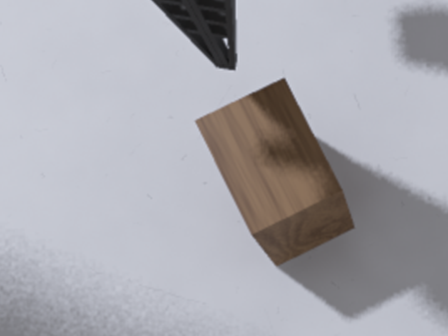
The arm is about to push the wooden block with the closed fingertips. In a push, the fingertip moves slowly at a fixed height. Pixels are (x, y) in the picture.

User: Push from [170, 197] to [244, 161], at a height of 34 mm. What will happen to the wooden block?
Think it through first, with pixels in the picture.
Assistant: In the picture, it goes mostly right.
The center of mass is at [280, 177]. Projected to the push's height, it's at [276, 170].
The push's line passes above the center of mass.
Pushing right, above the center of mass, turns it clockwise.
Answer: It slides, and turns clockwise by about 15° (seen from above).
